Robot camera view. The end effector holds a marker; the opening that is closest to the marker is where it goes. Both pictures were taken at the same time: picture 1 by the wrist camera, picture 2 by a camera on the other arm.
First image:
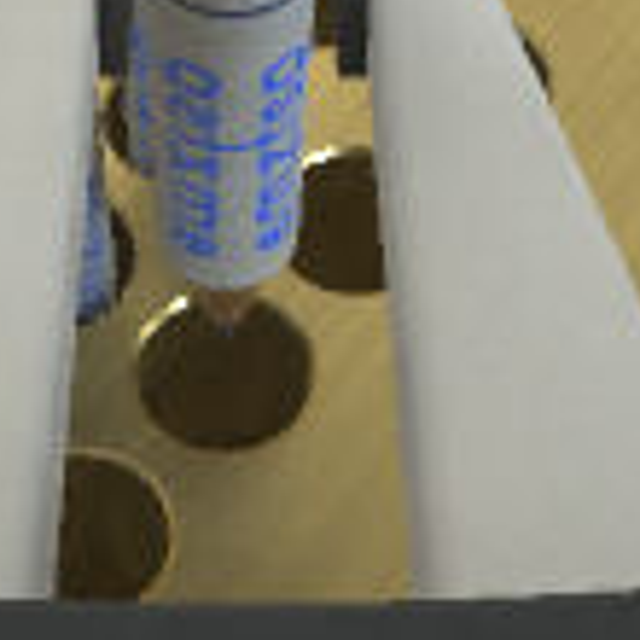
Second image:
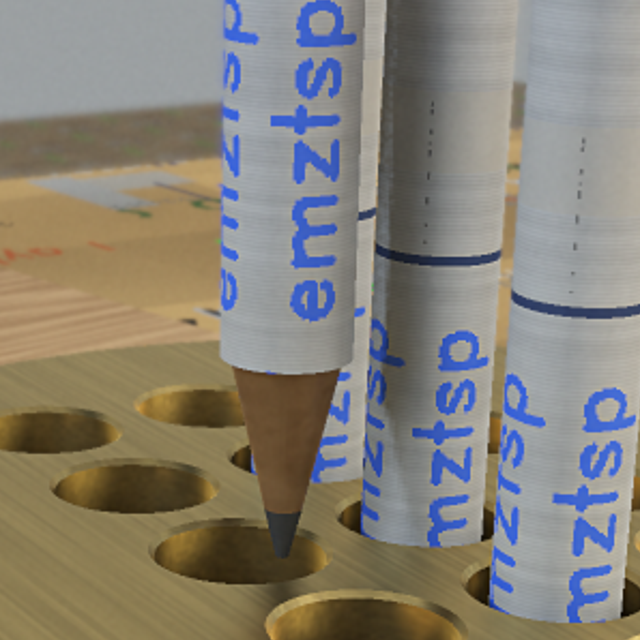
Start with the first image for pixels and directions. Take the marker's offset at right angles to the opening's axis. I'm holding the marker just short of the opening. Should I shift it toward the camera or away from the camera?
I should shift it toward the camera.
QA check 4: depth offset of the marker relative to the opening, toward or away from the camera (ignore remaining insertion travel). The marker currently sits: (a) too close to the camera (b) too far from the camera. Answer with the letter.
b
